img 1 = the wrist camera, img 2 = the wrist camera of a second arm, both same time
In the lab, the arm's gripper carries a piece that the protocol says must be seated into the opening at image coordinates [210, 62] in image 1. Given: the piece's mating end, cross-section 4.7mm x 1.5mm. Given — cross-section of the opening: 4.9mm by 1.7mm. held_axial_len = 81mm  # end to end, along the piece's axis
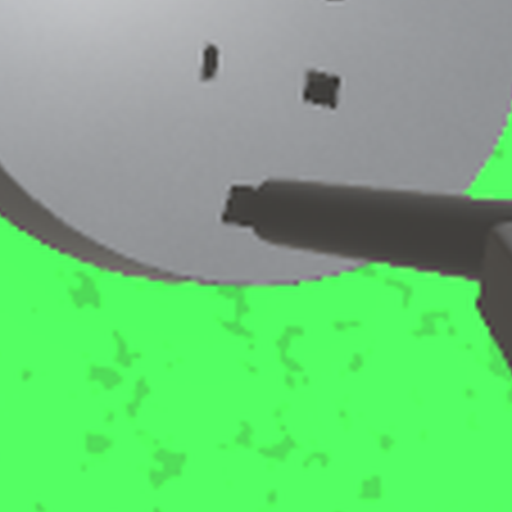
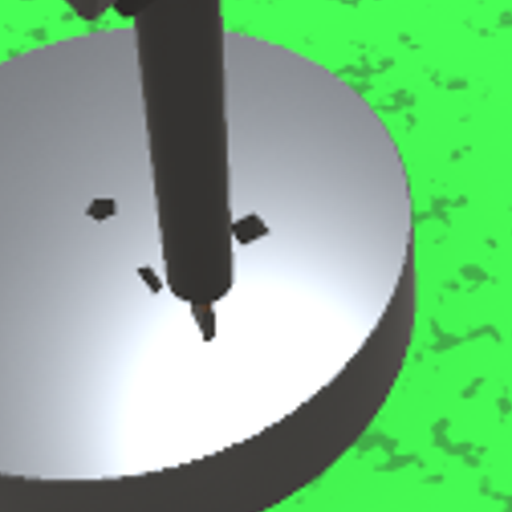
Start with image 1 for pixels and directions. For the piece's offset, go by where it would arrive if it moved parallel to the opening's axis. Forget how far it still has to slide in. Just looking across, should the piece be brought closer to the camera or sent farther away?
farther away
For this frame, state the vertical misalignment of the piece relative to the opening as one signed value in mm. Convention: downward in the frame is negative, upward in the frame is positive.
-17.0 mm
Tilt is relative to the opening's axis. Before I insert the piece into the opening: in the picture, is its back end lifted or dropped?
Dropped
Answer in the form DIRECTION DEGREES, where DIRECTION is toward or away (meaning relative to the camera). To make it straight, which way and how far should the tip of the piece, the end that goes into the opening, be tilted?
away 1.8
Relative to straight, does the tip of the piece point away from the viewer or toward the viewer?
toward
